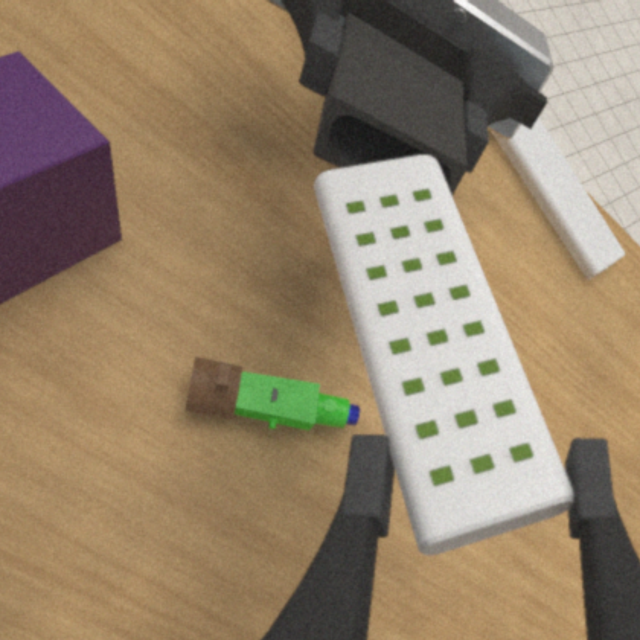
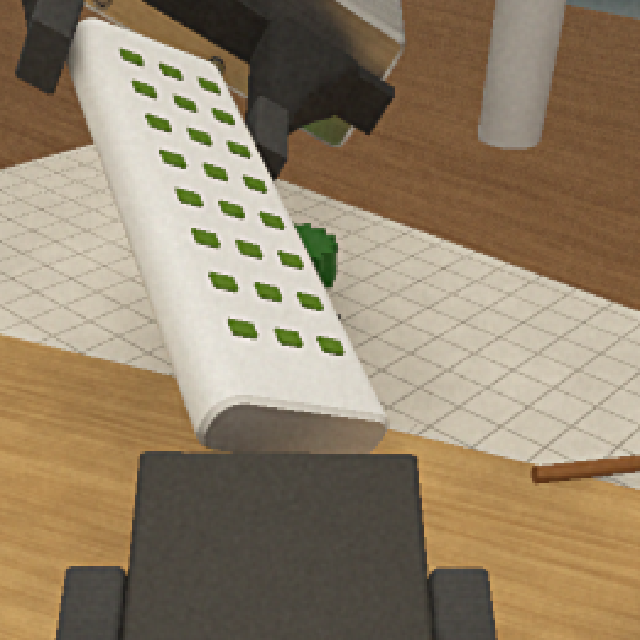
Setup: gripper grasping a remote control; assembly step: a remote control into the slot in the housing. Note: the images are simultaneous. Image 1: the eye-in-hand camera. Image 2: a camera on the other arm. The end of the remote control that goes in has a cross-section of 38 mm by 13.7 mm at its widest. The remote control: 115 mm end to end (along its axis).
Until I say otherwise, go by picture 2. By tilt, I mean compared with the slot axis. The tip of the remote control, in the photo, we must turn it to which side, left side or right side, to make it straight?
left
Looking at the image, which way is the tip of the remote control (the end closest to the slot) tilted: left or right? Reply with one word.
right
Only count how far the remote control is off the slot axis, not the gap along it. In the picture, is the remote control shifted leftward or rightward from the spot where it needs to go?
It's shifted rightward.
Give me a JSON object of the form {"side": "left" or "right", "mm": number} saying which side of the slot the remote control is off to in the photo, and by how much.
{"side": "right", "mm": 3.5}
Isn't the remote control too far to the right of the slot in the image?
Yes
